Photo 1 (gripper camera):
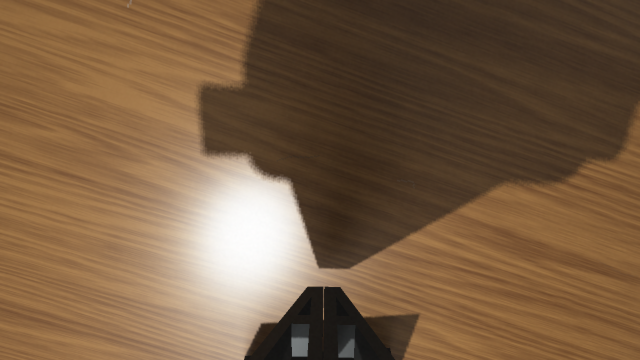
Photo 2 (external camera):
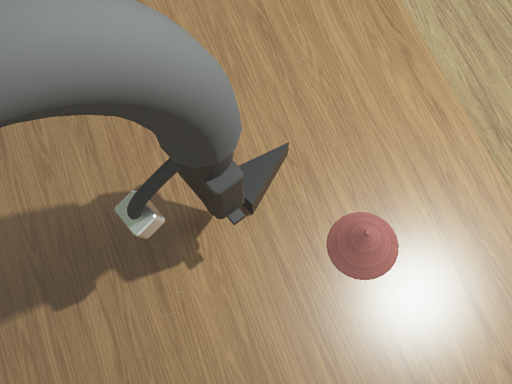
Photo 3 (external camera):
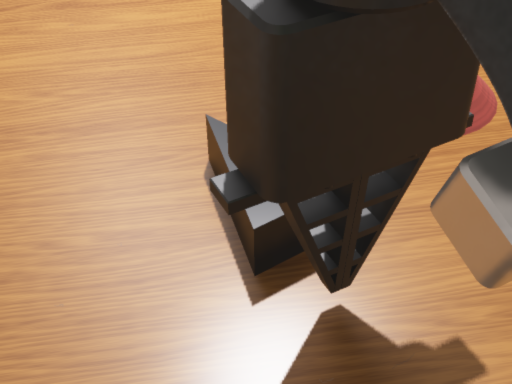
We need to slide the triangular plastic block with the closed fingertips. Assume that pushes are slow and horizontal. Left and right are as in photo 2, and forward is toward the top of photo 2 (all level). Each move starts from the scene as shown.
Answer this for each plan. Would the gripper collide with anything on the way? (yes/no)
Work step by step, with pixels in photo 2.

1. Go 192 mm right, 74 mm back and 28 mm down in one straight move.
Path of the gripper's tip: (212, 211) to (390, 283)
Height above the table: 12 mm to -16 mm
After 90 mm, a finger hits the table at (283, 241).
Answer: yes

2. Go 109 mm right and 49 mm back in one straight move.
Path of the gripper's tip: (212, 211) to (314, 253)
Height above the table: 12 mm to 12 mm
Nothing is in the way.
Answer: no

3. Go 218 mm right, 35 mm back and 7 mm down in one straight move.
Path of the gripper's tip: (212, 211) to (414, 243)
Height above the table: 12 mm to 4 mm
After 42 mm, a finger hits the triangular plastic block at (247, 199).
Answer: yes

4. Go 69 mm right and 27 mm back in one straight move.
Path of the gripper's tip: (212, 211) to (276, 234)
Height above the table: 12 mm to 12 mm
Nothing is in the way.
Answer: no

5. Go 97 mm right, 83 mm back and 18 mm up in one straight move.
Path of the gripper's tip: (212, 211) to (305, 278)
Height above the table: 12 mm to 30 mm
Nothing is in the way.
Answer: no
